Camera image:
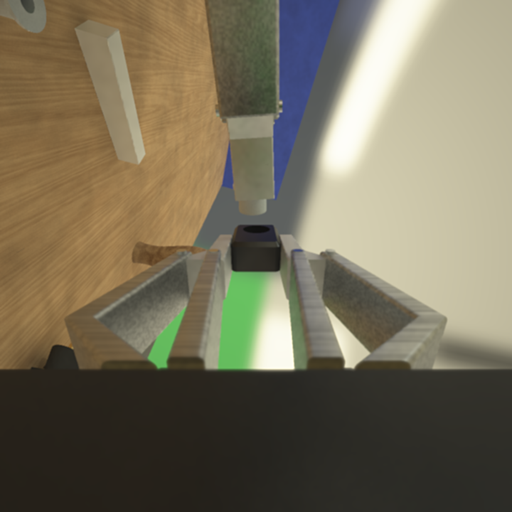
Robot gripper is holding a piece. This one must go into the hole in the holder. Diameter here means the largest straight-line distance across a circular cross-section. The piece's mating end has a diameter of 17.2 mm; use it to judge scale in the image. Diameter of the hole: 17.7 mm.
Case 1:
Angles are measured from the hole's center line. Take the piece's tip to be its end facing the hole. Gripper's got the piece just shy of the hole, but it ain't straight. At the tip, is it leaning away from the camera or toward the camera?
Away
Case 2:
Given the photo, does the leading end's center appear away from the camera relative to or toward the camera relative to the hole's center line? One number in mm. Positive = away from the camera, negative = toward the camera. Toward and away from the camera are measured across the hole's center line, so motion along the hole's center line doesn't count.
0.1
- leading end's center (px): (252, 210)
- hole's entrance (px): (256, 229)
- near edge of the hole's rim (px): (256, 233)
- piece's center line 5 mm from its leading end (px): (252, 202)
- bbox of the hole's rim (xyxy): [243, 225, 270, 233]
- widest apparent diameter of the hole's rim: 27 px
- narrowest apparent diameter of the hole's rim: 8 px
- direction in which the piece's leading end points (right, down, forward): [0.01, 0.85, 0.53]
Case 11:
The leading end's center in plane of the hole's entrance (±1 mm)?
no
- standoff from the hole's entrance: 12.5 mm
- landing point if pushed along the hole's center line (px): (252, 229)
